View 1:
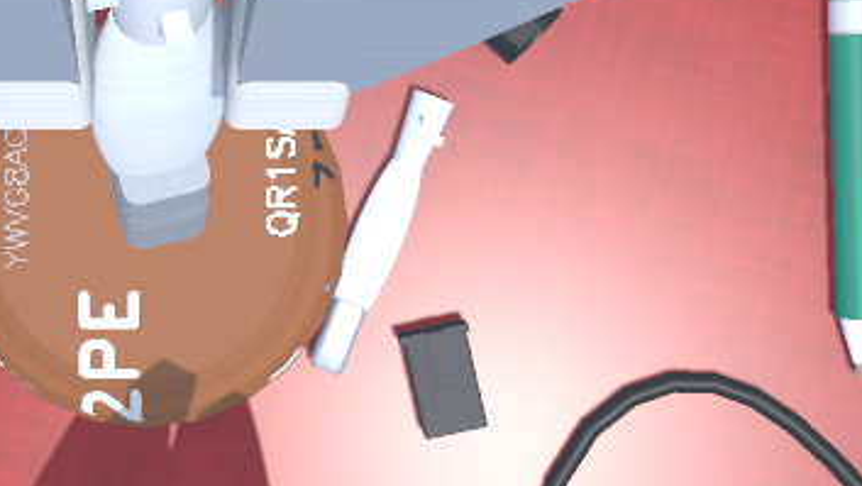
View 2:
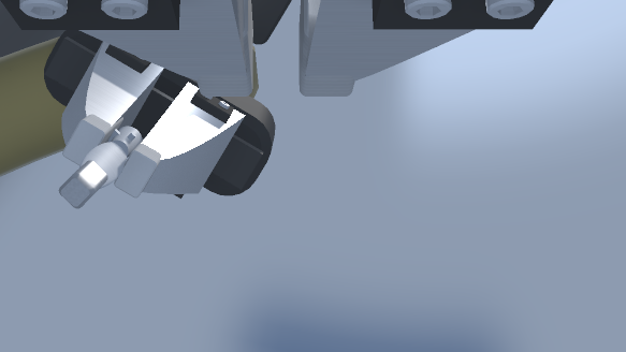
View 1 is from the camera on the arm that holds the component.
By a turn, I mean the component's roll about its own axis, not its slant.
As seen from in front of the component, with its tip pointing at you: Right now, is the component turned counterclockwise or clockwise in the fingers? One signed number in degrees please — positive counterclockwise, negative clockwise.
-14

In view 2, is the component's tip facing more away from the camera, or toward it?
Toward

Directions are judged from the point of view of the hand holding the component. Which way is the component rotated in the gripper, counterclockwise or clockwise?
Counterclockwise

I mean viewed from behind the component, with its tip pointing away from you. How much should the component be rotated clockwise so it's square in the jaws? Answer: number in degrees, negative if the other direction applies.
14

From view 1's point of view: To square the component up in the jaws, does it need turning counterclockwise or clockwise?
Clockwise
